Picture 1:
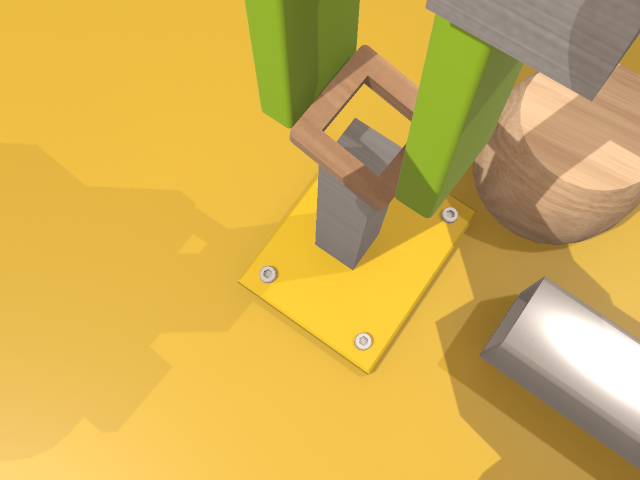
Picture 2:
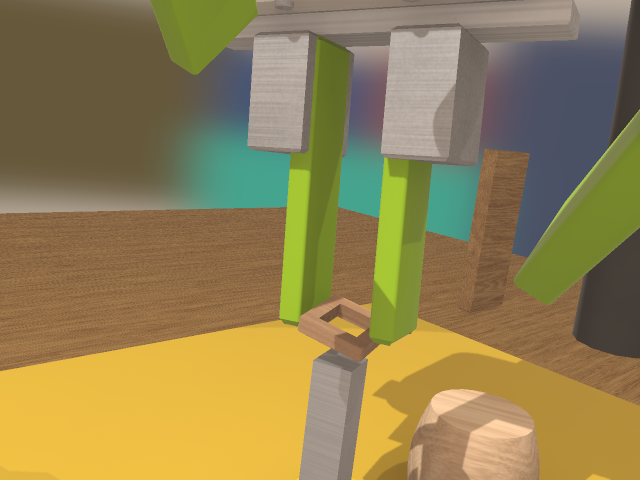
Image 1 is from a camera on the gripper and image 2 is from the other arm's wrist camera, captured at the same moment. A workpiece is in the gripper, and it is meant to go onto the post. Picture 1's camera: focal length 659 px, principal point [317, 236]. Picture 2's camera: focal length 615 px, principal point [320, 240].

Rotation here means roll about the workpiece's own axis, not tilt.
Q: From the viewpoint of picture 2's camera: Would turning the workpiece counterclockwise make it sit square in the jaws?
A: yes
